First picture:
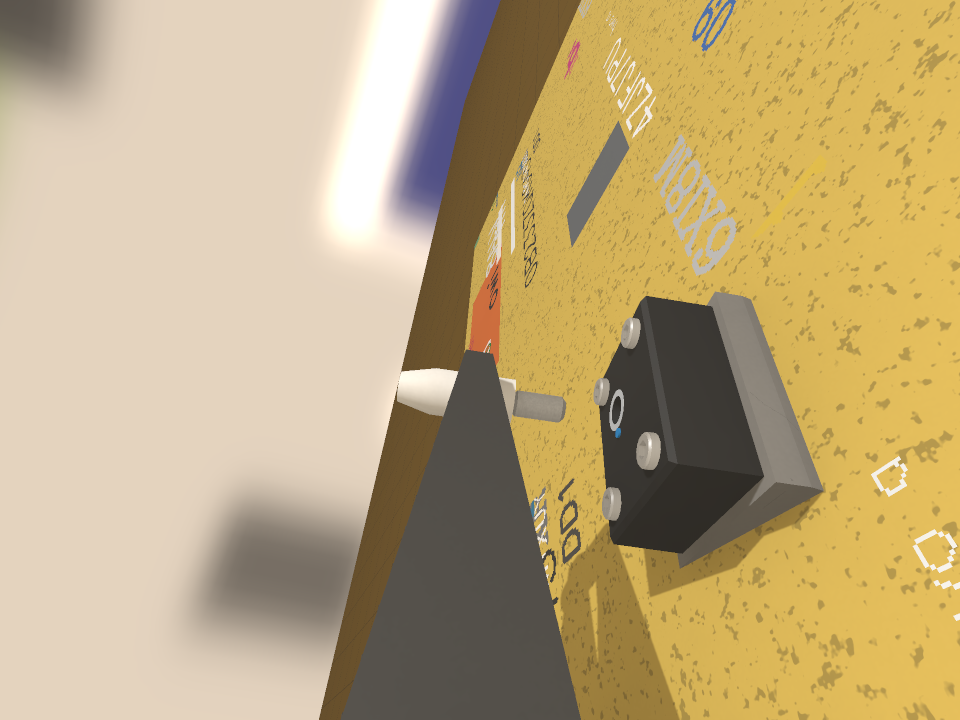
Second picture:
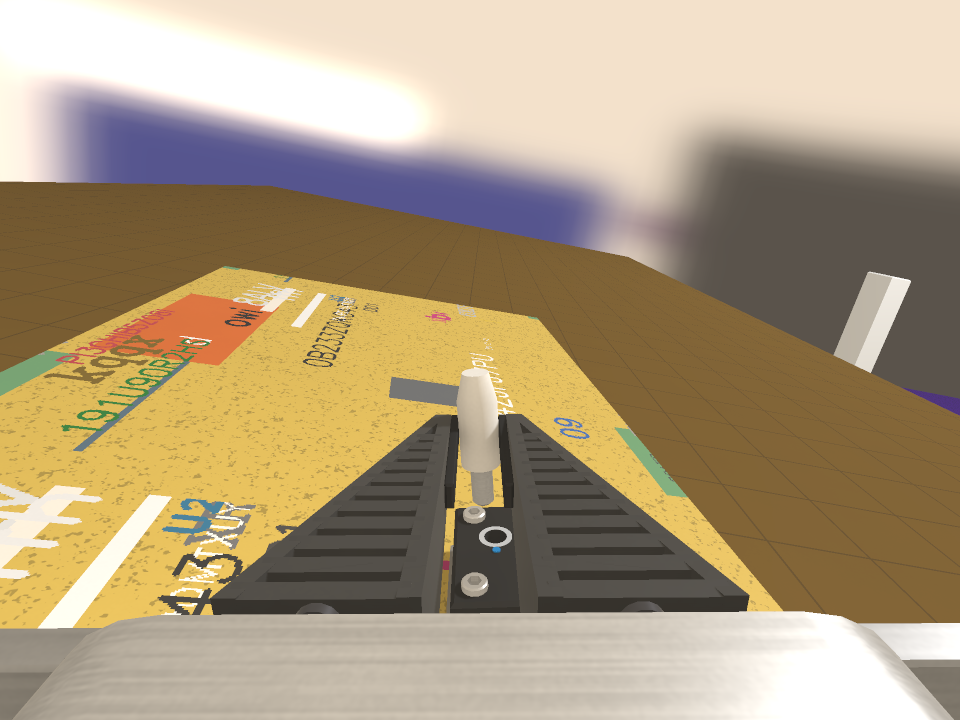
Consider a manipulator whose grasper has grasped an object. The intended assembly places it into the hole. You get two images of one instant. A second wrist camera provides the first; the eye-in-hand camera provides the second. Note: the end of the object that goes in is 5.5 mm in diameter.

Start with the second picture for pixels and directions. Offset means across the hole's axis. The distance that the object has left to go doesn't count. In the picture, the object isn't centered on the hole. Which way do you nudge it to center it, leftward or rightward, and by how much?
Rightward, 2.8 mm
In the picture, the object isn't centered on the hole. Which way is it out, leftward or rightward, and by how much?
Leftward, 2.8 mm
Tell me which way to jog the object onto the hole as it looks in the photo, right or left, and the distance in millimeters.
Right, 2.8 millimeters
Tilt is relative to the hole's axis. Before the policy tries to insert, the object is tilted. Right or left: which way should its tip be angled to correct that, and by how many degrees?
Left, 2 degrees
